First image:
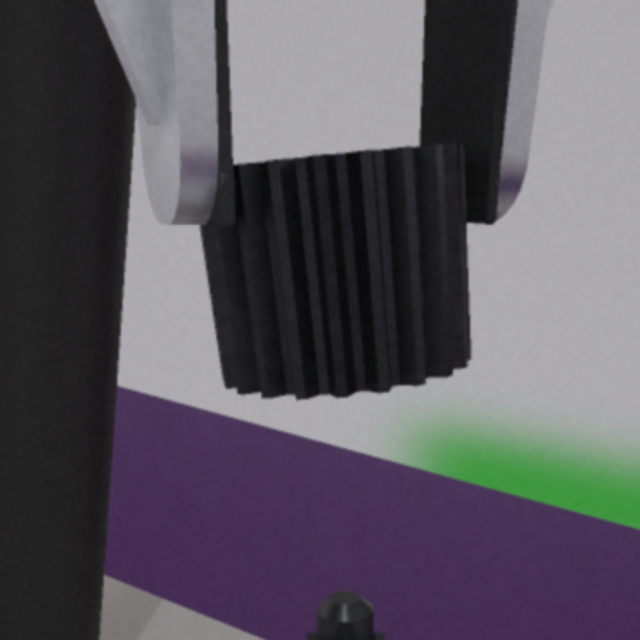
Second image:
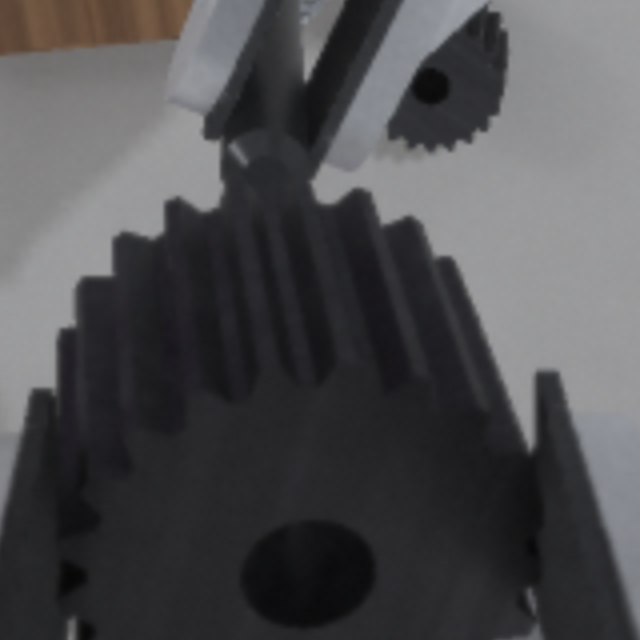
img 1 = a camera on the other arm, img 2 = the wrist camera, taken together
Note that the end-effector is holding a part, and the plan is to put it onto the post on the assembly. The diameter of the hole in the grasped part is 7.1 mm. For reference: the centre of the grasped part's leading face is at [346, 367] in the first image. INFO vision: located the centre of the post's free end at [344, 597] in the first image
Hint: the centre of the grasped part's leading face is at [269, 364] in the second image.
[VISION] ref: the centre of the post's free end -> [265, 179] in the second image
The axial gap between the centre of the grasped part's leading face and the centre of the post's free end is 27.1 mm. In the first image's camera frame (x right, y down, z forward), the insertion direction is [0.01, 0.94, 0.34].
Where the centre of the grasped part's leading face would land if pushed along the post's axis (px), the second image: [266, 163]
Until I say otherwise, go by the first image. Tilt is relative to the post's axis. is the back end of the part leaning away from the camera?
no
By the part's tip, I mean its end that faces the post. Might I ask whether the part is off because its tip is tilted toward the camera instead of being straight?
No
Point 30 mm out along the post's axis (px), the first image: [342, 338]
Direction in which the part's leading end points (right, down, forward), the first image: [0.09, 0.92, 0.37]
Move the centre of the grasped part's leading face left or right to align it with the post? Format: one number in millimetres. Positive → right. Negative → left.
0
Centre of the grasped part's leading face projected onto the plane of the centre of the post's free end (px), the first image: [348, 601]
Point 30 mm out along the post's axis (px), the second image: [268, 408]
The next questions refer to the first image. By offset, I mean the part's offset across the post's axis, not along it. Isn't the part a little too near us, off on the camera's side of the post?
Yes
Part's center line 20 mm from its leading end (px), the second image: [308, 572]
